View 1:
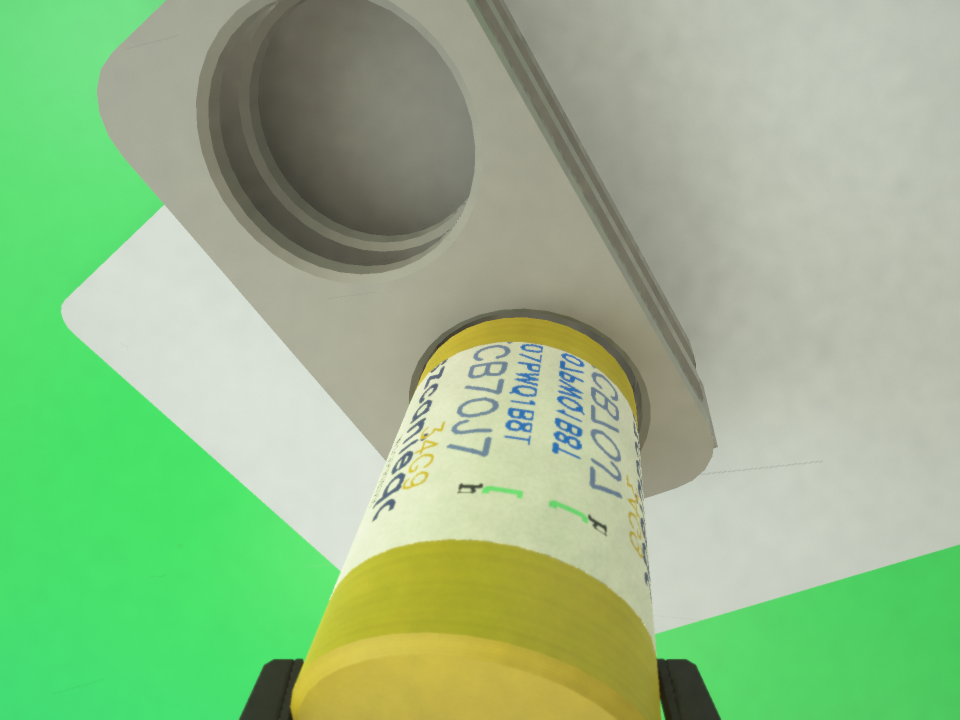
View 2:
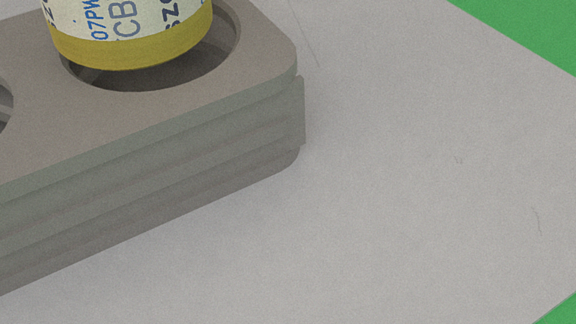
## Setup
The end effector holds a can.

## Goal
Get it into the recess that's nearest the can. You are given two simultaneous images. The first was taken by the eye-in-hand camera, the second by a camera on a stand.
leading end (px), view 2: (134, 25)
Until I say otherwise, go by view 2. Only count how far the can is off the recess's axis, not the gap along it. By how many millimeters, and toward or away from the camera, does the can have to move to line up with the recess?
1.5 mm toward the camera.
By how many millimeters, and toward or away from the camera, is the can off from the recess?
1.5 mm away from the camera.
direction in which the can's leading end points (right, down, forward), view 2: [0.04, 0.71, 0.70]
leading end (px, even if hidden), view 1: (524, 408)
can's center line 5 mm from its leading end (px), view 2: (131, 14)
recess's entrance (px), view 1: (526, 415)
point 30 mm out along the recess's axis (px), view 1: (515, 487)
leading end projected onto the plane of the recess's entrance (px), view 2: (136, 35)
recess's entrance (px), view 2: (150, 34)
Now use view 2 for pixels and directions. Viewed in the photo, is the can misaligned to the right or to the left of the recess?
Left
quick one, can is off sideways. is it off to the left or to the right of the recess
to the left
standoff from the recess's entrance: 4.4 mm
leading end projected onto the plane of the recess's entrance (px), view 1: (526, 399)
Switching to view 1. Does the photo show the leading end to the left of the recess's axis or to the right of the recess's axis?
left
